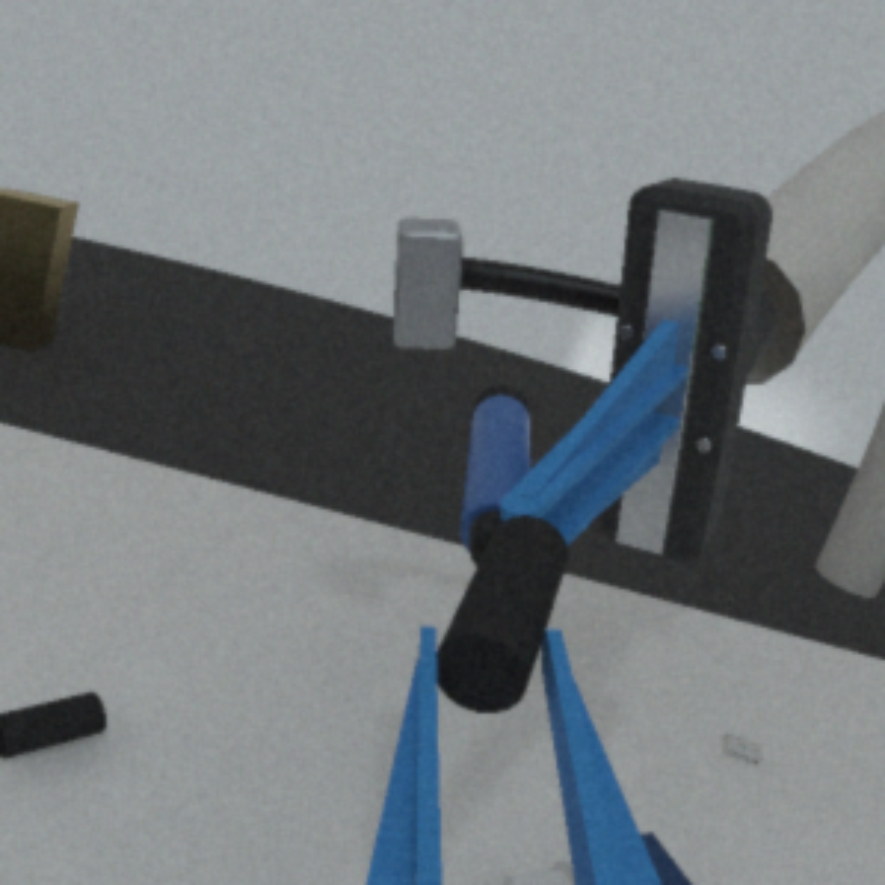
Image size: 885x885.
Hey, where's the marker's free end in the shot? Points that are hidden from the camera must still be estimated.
[494, 566]
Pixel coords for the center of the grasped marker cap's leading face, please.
[529, 550]
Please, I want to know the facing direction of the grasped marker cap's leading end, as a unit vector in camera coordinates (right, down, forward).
[0.24, -0.50, 0.83]
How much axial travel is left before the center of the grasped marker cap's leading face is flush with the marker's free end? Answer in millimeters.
13 mm
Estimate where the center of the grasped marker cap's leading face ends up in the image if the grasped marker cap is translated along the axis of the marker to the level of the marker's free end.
[528, 519]
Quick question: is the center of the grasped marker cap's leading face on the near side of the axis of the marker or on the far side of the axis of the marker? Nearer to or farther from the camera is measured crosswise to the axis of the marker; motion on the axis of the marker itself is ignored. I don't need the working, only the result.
Near side
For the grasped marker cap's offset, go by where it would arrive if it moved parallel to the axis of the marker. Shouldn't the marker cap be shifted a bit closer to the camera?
No
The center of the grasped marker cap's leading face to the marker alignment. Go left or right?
Left
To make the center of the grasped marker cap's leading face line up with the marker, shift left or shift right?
Left
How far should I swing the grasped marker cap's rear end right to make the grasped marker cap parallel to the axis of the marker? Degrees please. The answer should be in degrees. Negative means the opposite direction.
12
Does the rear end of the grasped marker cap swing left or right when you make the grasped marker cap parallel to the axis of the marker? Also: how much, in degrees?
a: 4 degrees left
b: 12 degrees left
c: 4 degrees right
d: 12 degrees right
d
